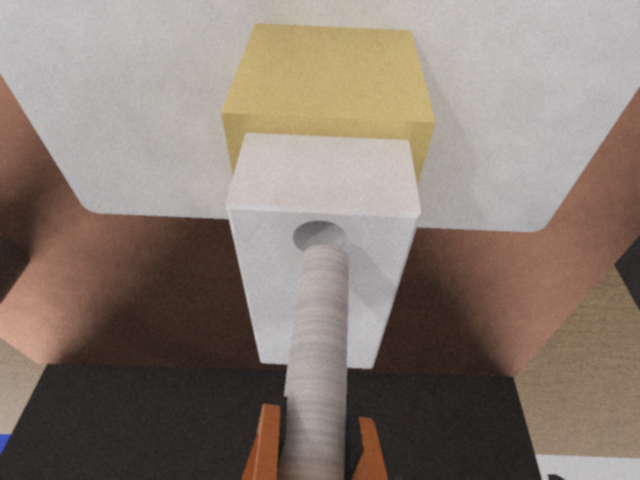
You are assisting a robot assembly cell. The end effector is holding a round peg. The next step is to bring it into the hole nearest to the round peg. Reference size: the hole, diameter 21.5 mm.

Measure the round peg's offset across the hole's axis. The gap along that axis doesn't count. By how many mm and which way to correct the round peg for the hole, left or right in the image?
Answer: 2 mm left
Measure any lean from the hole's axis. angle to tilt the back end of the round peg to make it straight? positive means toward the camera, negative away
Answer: +2.2°
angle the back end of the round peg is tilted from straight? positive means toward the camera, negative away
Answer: -2.2°
